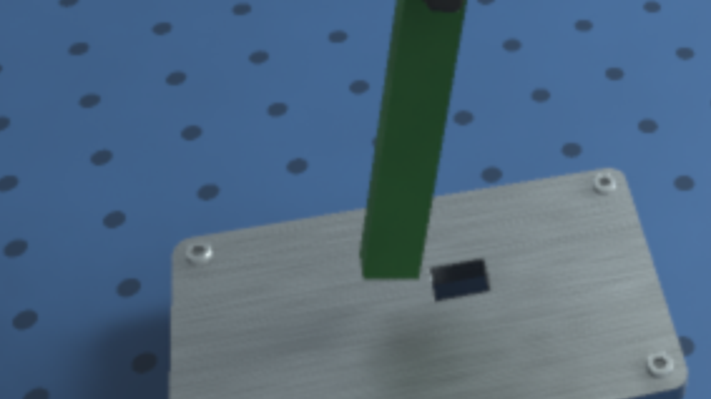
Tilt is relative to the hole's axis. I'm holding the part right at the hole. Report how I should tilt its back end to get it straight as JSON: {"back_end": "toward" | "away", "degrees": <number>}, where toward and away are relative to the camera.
{"back_end": "toward", "degrees": 14}

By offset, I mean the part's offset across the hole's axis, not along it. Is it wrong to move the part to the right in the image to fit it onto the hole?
No

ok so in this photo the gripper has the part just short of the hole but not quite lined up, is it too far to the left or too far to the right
too far to the left

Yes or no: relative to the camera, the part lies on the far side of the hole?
No

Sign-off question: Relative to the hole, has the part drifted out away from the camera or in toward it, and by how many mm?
In toward the camera, 4.7 mm

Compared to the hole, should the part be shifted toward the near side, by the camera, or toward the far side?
Toward the far side, 4.7 mm.

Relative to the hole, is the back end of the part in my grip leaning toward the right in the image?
Yes

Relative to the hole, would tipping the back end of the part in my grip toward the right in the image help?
No
